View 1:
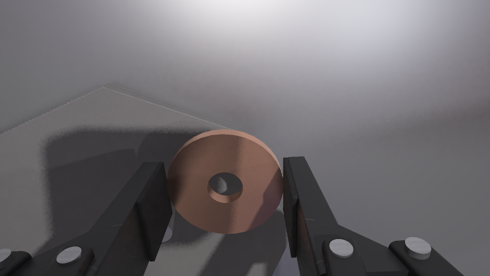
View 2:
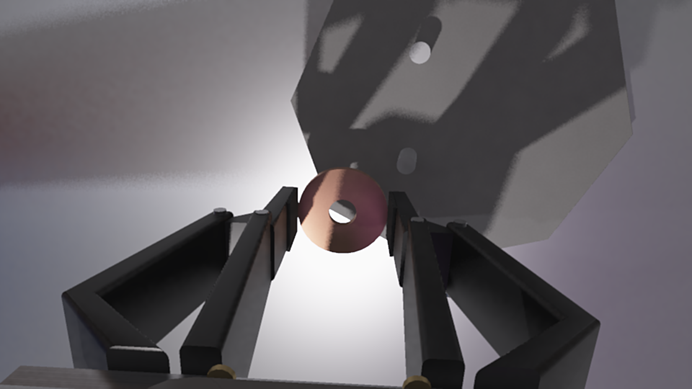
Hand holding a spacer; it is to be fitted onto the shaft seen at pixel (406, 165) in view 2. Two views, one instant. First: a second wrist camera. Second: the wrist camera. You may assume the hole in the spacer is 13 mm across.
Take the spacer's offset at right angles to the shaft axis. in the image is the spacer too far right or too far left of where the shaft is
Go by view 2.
too far left

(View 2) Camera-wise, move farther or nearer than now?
Nearer

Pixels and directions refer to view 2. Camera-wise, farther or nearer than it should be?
Farther

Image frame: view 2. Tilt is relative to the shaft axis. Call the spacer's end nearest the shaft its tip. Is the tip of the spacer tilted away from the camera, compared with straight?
Yes

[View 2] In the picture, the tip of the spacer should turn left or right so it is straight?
right

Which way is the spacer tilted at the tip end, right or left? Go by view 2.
Left
